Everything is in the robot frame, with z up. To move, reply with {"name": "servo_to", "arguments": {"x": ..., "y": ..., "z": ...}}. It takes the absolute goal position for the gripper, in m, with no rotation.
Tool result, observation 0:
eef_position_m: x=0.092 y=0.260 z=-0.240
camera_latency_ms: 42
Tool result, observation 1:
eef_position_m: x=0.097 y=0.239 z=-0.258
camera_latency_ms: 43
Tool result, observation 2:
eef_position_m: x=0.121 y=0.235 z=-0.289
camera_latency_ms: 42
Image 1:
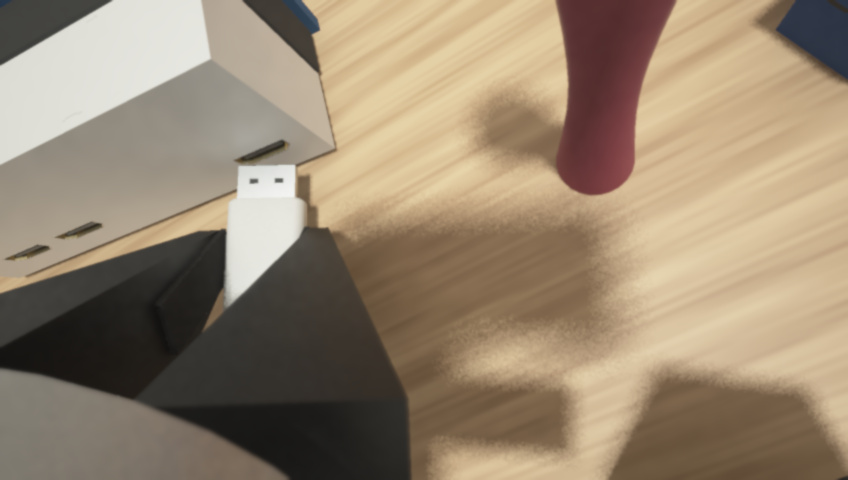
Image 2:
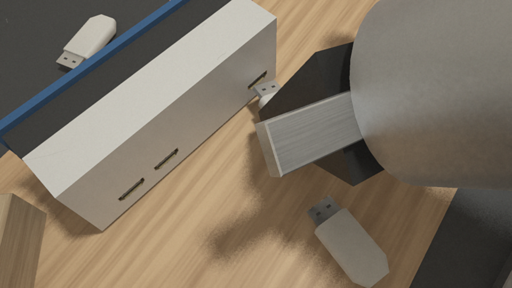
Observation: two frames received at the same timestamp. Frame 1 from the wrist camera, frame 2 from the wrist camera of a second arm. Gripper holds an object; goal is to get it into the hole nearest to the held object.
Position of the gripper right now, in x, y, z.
x=0.121 y=0.235 z=-0.289
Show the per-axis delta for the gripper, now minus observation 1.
x=0.024 y=-0.004 z=-0.031
